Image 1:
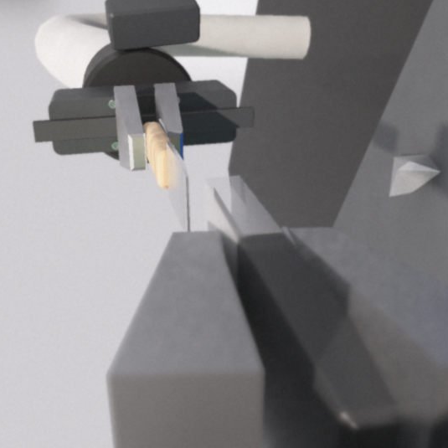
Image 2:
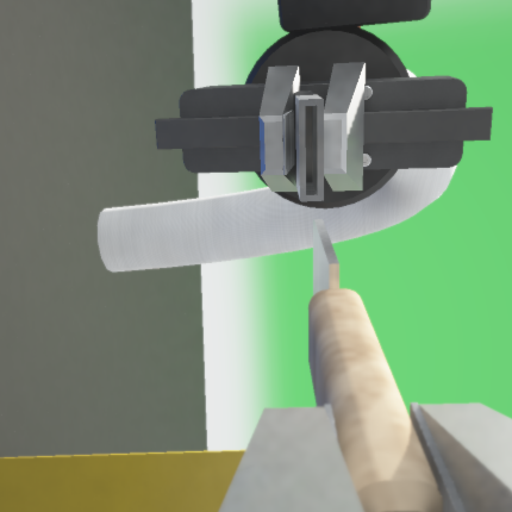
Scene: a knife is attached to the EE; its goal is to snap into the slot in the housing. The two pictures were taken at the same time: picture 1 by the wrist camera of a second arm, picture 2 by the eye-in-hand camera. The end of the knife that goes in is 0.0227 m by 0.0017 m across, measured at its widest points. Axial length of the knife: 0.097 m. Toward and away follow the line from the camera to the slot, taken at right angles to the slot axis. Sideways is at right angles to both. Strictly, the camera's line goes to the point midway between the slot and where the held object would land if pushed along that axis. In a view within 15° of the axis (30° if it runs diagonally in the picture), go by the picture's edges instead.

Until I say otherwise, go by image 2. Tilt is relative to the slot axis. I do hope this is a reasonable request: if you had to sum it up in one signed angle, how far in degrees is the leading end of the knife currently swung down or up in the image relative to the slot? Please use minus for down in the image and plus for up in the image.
+2°
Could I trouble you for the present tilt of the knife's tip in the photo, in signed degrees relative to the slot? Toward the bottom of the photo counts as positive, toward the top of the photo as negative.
-2°
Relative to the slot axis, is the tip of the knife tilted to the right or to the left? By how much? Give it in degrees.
1° left
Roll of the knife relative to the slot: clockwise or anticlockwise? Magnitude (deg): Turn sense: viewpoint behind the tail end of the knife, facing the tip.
0°
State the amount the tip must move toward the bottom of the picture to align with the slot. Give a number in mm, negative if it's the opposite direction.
-16.6
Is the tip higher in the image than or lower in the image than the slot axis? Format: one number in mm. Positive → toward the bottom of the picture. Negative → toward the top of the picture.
+16.6
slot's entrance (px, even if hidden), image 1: (222, 244)
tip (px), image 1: (188, 205)
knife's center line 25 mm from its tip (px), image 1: (175, 181)
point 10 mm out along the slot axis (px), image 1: (212, 223)
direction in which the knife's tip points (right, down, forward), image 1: [0.15, 0.33, -0.93]
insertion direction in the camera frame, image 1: [0.14, 0.37, -0.92]
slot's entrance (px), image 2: (311, 151)
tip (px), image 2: (315, 262)
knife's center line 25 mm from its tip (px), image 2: (326, 302)
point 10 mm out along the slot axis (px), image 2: (313, 155)
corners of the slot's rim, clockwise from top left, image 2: (305, 106), (317, 105), (317, 194), (306, 195)
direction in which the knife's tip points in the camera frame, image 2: [0.02, -0.41, 0.91]
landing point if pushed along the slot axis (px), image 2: (302, 210)
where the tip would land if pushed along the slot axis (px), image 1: (235, 314)
